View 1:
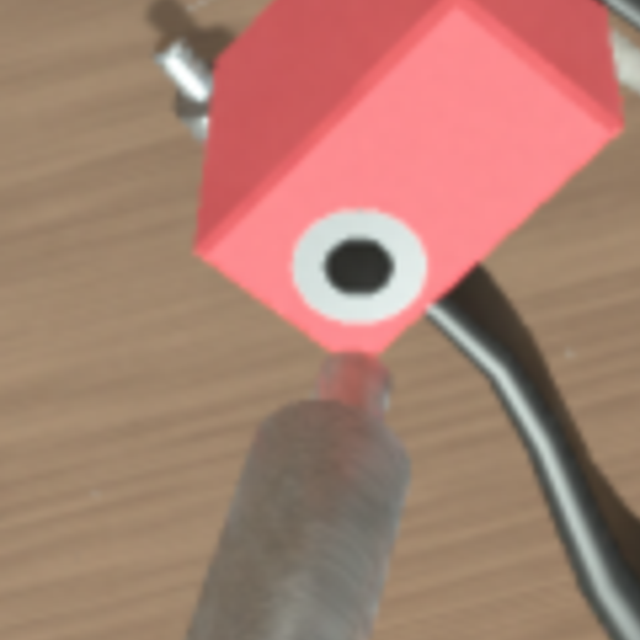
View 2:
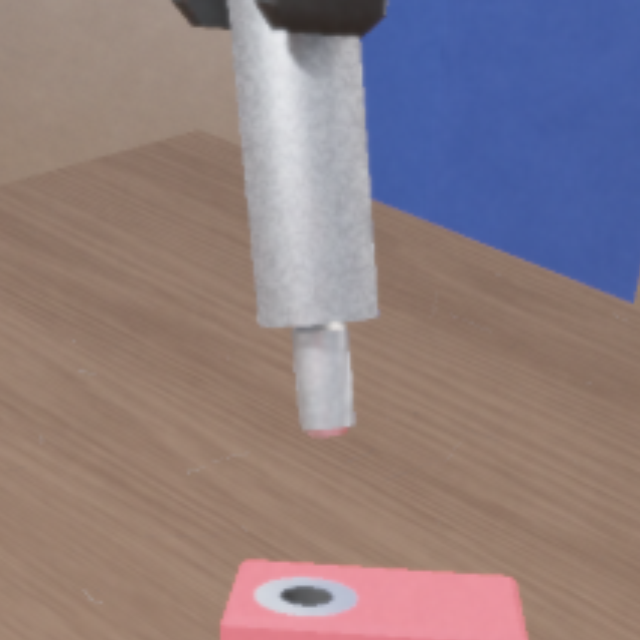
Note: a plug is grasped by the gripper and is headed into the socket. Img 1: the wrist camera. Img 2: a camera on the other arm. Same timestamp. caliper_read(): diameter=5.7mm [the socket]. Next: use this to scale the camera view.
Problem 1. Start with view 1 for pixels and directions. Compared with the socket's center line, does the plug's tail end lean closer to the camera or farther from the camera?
farther

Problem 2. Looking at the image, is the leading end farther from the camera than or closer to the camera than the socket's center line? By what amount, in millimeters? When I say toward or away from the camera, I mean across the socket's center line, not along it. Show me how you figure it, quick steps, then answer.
View 1: leading end at [357, 372], socket at [359, 267]
View 2: leading end at [328, 433], socket at [306, 596]
Let g be the gap along the axis, d the offset away from view 1's camera, and s the offset to the right in view 1
s ≈ 0.0 mm
In view 1 it looks 7.8 mm out along the axis: 0.54 g + 0.84 d = 7.8
In view 2 it looks 16.4 mm out along the axis: 0.93 g - 0.23 d - 0.29 s = 16.4
Solving: g = 17.2 mm, d = -1.8 mm
Answer: closer, 1.8 mm

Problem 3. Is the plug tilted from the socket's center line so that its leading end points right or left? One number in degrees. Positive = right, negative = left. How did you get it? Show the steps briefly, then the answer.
Leading end at [357, 372]
20 mm back along its center line: [305, 546]
If it were straight, that would be at [355, 542]
The difference has a component of 49.3 px left
At about 14.67 px/mm, that's 49.3 / 14.67 = 3.4 mm
Its tail end leans asin(3.4 / 20) = 10° that way, so its leading end points right
Answer: 10

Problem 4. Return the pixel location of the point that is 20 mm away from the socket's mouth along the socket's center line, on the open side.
[356, 414]

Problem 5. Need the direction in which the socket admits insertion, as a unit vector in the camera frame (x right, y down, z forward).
[0.04, -0.63, 0.77]

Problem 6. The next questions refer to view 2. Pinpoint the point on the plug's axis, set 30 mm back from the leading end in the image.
[301, 109]

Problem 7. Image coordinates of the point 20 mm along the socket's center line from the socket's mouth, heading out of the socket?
[314, 407]

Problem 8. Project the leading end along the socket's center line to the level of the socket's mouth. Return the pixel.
[320, 593]

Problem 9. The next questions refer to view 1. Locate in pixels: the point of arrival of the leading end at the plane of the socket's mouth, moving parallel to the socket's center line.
[359, 247]
